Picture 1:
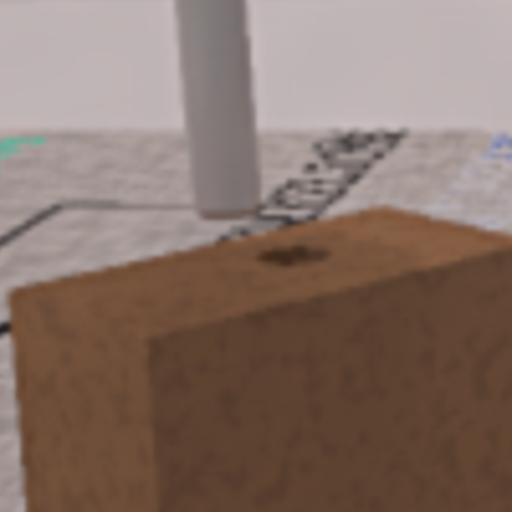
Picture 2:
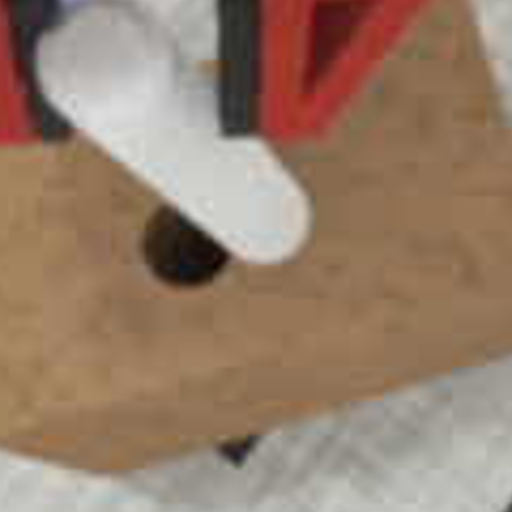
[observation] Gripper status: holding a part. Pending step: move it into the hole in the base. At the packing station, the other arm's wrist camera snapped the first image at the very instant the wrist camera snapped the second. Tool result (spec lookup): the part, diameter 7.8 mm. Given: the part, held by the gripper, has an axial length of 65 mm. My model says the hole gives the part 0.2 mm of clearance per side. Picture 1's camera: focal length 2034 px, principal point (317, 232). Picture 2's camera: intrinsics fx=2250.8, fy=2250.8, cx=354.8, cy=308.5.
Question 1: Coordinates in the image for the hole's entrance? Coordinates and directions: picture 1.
(293, 255)

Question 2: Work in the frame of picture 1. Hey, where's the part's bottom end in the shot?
(227, 215)

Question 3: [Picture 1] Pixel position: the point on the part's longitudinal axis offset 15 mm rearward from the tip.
(216, 79)

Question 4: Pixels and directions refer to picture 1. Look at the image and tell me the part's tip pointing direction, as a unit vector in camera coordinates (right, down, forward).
[0.07, 0.97, 0.21]

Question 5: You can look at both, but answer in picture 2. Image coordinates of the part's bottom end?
(264, 219)

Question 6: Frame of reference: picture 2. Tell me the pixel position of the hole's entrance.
(187, 242)

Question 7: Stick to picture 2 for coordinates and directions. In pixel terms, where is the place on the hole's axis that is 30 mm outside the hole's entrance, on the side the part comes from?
(109, 176)

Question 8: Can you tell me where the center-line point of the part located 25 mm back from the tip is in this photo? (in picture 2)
(215, 170)

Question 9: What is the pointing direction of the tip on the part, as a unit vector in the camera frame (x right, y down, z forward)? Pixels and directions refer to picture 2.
[0.10, 0.10, 0.99]

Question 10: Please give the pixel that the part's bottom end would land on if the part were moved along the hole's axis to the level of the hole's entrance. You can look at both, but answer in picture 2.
(275, 230)

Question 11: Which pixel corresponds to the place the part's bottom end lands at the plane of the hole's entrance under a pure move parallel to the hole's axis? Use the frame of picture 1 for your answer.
(230, 266)

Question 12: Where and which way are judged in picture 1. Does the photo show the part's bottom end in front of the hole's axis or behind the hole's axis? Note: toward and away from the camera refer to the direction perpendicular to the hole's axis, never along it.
In front

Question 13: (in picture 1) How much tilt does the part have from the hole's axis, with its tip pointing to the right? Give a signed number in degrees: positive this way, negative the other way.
1
